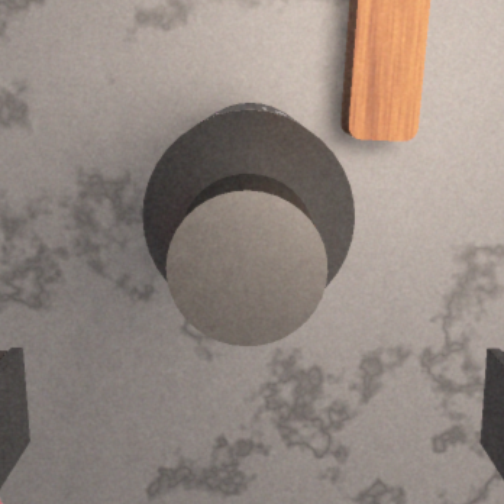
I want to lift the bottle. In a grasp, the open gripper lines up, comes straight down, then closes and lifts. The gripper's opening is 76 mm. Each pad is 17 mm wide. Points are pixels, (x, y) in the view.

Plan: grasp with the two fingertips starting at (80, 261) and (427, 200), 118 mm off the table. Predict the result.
It's held firmly, and lifts cleanly.
